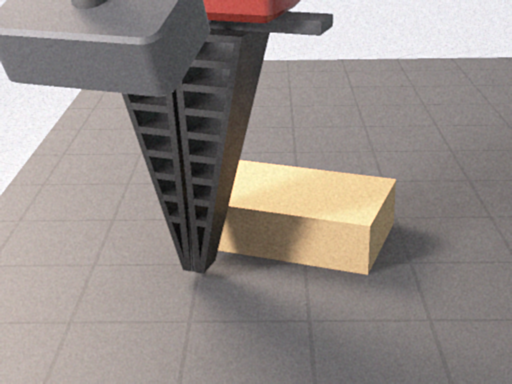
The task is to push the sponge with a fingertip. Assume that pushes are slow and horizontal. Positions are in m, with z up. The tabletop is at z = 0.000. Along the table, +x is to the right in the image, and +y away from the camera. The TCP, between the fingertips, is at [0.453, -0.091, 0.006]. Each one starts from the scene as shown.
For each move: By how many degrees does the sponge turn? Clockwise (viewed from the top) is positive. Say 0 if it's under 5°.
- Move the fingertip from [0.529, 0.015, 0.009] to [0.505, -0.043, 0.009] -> 0
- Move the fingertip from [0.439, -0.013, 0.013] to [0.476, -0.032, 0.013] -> 0
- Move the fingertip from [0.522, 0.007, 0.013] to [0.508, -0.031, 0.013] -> 0
